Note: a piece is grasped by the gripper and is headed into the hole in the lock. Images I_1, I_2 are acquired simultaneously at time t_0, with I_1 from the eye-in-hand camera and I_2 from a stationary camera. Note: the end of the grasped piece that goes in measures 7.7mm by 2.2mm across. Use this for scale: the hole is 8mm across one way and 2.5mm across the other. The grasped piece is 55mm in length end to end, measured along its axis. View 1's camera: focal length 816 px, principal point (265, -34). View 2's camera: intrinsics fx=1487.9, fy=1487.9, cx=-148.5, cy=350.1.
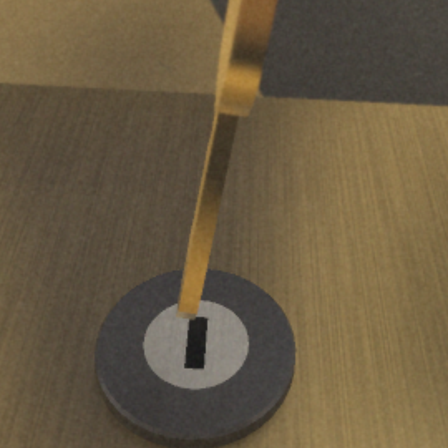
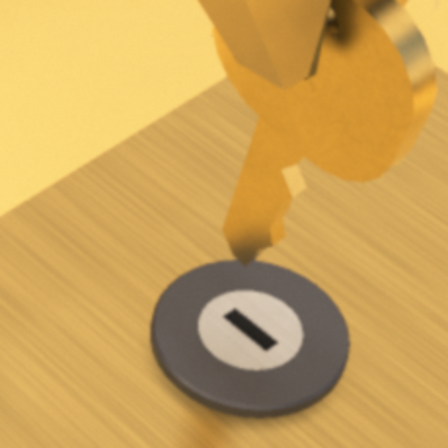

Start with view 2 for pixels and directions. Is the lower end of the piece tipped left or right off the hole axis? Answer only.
Left
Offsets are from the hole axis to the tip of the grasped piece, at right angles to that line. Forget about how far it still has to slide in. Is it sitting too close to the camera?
No
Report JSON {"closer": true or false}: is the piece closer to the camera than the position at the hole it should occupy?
{"closer": false}
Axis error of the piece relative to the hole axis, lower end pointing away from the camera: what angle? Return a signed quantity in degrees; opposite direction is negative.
12
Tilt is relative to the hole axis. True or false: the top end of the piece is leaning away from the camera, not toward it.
False
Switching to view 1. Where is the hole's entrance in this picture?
(196, 342)
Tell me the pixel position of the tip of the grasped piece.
(185, 312)
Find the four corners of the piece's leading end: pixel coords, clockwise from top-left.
(177, 304), (195, 307), (194, 319), (175, 317)
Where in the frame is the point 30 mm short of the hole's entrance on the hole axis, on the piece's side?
(203, 159)
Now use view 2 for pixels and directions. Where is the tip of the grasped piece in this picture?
(245, 256)
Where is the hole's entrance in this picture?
(250, 329)
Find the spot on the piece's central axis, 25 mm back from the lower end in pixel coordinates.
(283, 150)
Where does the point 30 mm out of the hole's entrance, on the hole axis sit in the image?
(288, 170)
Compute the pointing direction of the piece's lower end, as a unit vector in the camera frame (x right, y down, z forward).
[0.06, 0.44, 0.90]
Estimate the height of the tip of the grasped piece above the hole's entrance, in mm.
10.2
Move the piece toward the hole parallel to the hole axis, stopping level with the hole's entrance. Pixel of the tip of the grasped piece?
(233, 306)
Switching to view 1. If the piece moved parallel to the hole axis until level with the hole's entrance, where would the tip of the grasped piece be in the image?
(183, 370)
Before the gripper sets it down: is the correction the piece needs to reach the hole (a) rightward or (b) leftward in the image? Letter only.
a
